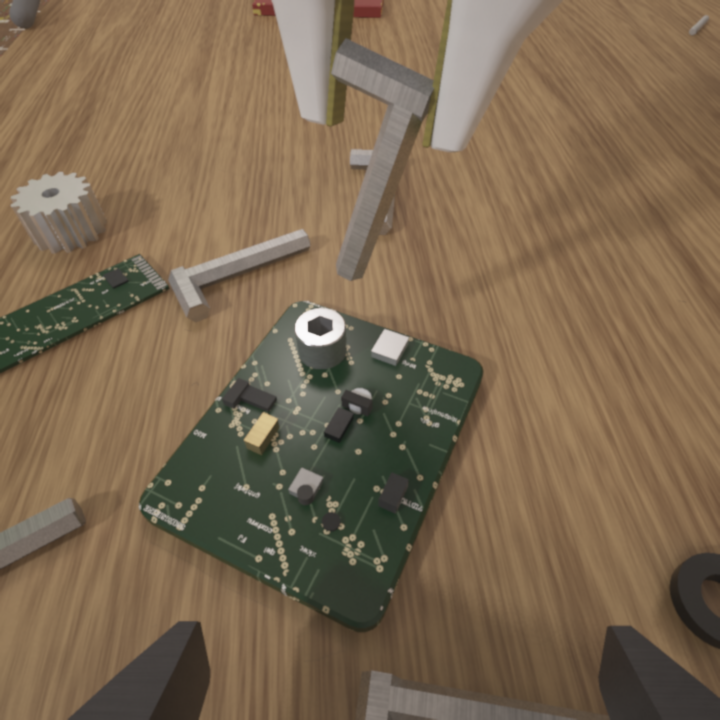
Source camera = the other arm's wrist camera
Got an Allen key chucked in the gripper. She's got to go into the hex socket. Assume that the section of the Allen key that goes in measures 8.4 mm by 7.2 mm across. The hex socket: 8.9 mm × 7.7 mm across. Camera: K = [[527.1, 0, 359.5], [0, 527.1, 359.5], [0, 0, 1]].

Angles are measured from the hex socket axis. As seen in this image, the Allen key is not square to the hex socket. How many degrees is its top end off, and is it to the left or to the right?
17.6 degrees, to the right
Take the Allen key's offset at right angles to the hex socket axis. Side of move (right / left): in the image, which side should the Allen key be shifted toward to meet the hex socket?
Left
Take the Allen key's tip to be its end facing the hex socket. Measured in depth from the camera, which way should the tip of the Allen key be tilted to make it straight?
Away from the camera
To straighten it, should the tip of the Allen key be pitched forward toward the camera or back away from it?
The tip should be pitched back away from the camera.
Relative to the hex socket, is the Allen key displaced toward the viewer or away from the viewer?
Away from the viewer
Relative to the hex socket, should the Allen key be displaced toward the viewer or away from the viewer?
Toward the viewer
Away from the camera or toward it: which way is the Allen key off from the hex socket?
away
